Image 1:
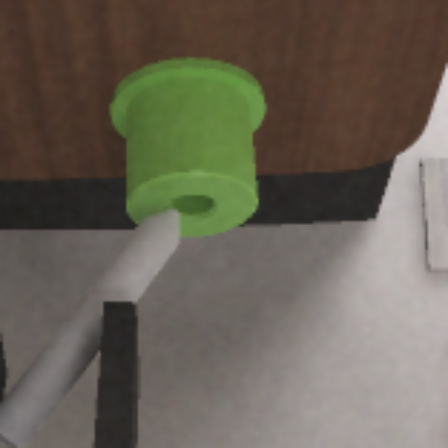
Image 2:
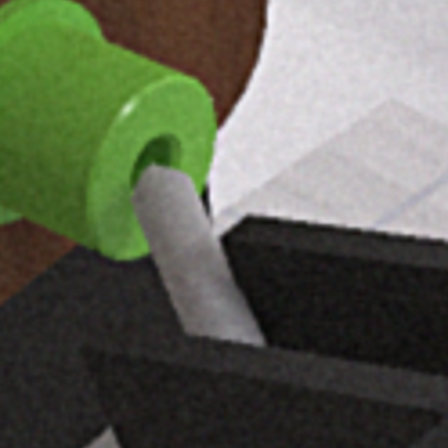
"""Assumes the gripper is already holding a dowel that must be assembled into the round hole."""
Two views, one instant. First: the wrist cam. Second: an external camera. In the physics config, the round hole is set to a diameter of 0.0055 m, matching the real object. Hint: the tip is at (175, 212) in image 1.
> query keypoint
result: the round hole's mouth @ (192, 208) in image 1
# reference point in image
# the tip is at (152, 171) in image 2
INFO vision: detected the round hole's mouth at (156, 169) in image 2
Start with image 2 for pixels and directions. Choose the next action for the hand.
Tilt the dowel's back end 26 degrees up in the image and 24 degrees away from the camera, pivoting on its tip. Shift the dowel 2.9 mm away from the camera. Then slide it straight in.
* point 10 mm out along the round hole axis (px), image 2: (249, 211)
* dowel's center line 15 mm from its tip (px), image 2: (201, 284)
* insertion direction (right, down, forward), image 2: [-0.82, -0.36, 0.44]
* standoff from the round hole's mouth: 1.6 mm
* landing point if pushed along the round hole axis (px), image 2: (137, 165)
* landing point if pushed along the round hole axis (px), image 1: (174, 201)
